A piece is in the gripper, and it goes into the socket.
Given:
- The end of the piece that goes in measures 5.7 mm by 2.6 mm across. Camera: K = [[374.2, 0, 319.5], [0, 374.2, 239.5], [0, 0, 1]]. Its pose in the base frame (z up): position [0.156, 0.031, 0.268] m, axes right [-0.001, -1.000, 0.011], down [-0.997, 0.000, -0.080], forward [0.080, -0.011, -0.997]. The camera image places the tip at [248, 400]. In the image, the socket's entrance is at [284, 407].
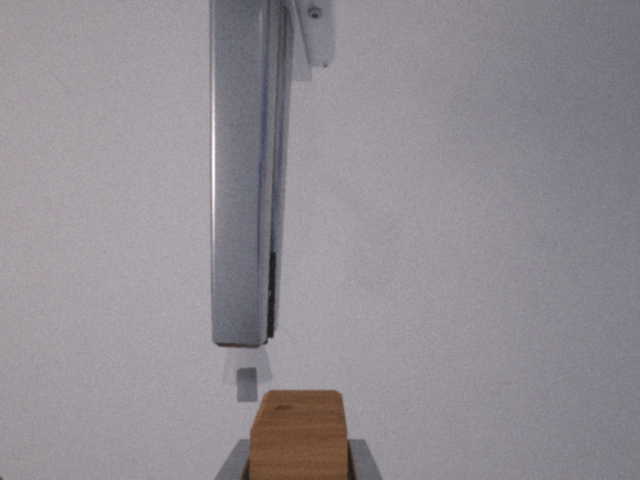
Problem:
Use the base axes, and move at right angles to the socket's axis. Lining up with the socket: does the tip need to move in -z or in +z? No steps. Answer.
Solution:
-z

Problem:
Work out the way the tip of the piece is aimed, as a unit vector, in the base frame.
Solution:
[-1.00, -0.03, -0.09]

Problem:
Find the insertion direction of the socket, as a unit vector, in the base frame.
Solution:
[-1.00, 0.00, -0.06]

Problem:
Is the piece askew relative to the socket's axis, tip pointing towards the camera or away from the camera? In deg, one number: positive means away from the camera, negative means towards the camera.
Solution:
2

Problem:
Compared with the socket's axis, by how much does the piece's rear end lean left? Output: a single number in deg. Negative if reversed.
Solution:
2

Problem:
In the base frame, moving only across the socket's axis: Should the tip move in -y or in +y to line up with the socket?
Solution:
-y

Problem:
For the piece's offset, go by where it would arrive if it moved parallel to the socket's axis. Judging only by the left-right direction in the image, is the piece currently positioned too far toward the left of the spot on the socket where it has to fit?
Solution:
Yes

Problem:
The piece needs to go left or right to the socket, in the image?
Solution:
Right

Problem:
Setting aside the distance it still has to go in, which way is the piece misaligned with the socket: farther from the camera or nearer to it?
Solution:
Nearer

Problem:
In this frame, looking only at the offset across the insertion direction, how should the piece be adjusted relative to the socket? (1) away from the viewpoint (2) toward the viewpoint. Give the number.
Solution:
1

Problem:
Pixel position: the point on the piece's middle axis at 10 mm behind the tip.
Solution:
[247, 365]

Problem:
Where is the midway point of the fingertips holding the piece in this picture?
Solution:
[247, 340]

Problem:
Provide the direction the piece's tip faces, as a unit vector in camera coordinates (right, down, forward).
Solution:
[0.03, 1.00, 0.02]

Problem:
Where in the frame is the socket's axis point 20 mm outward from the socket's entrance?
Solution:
[284, 340]

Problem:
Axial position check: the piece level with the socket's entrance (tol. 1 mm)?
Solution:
No

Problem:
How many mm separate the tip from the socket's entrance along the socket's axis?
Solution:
4.0 mm

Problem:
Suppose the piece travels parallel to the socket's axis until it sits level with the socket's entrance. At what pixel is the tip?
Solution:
[248, 414]

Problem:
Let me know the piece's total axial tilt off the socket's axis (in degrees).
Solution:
2°
